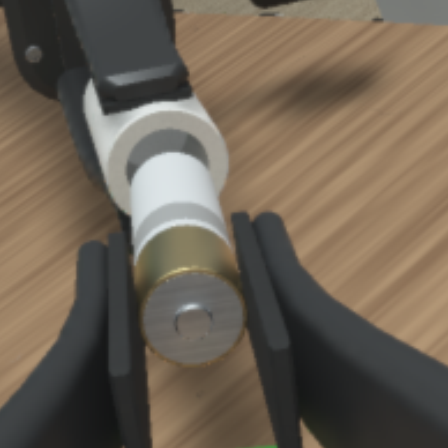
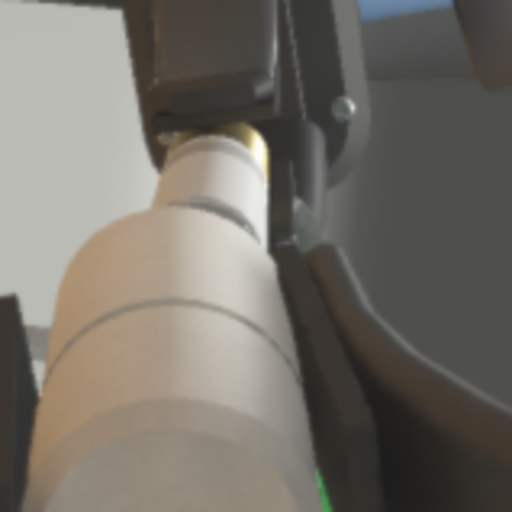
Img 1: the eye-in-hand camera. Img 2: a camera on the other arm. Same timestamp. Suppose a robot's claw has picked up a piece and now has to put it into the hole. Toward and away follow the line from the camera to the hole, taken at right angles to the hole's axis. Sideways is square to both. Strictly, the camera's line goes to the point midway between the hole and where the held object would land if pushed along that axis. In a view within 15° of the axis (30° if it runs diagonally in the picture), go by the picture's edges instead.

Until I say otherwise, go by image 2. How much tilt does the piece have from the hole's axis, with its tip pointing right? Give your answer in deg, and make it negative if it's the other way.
-4
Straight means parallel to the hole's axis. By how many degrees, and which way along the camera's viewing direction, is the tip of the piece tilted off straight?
5° toward the camera
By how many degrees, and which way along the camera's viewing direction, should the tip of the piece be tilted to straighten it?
5° away from the camera
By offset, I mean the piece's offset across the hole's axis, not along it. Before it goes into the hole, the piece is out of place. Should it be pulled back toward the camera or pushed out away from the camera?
Pulled back
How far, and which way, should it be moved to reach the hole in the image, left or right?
3.3 mm left
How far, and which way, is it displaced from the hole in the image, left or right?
3.3 mm right
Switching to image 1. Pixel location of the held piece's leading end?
(172, 192)
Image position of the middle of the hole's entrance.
(167, 168)
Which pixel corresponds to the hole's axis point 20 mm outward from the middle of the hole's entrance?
(186, 208)
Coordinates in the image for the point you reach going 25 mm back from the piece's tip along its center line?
(181, 247)
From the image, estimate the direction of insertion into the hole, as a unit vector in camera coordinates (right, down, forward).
[-0.10, -0.38, 0.92]
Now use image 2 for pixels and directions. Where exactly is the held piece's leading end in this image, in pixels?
(200, 259)
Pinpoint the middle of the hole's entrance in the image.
(171, 315)
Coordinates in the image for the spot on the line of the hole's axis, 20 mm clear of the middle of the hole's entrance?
(171, 246)
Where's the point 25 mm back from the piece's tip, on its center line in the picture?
(209, 205)
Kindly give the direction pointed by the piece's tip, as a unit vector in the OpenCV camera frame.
[-0.13, 0.30, -0.95]
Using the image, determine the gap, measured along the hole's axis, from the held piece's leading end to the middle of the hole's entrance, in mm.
19.2
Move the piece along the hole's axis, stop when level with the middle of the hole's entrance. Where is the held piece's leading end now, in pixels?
(204, 327)
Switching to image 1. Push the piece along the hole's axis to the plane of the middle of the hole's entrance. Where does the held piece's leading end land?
(155, 155)
